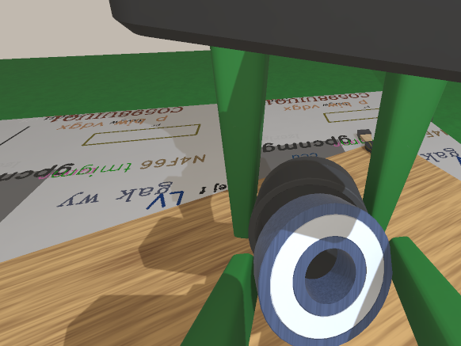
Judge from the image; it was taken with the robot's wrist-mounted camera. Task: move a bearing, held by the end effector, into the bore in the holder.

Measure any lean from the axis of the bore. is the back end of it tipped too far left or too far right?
right
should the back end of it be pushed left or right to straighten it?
left
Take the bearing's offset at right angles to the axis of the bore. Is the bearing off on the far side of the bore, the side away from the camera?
No
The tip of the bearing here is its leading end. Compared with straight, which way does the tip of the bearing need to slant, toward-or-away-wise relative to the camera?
Toward the camera
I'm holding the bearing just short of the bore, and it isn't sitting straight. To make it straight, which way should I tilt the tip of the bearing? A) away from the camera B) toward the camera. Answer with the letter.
B
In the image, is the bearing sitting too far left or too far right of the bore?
Right
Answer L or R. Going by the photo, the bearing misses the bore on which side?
R
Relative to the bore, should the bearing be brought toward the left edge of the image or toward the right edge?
It should be brought toward the left edge.
